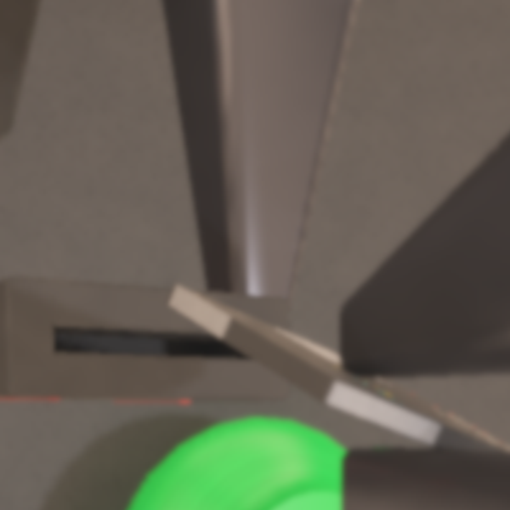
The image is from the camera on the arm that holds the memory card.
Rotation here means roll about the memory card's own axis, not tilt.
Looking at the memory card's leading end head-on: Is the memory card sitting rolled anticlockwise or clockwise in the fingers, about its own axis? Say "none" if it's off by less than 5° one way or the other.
anticlockwise
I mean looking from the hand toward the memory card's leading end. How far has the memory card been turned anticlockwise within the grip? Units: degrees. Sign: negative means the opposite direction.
-18
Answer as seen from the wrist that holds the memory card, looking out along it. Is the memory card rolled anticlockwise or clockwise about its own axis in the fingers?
clockwise
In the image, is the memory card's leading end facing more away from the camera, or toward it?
away
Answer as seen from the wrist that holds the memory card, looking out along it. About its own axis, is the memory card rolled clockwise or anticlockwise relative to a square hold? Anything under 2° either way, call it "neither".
clockwise
